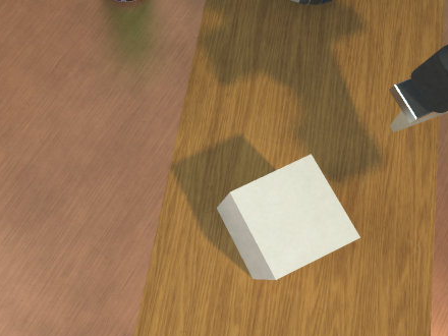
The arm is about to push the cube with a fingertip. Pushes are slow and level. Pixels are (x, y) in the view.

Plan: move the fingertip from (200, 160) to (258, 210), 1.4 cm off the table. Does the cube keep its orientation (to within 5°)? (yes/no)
yes
